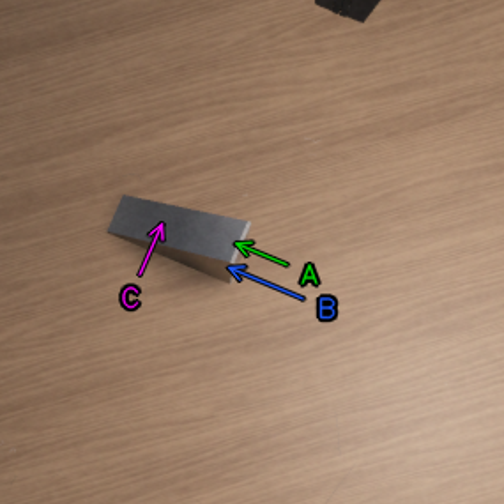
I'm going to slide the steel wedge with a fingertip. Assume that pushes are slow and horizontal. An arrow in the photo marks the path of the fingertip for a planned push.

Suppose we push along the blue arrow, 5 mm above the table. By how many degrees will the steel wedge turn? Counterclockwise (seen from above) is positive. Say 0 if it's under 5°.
0
